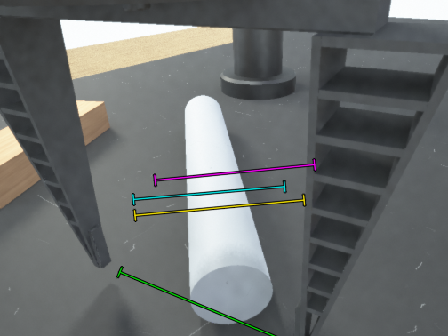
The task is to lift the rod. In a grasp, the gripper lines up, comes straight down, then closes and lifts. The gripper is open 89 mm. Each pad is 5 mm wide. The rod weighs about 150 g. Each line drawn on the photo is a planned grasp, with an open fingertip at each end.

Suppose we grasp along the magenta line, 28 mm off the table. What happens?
It slips out as the fingers close.
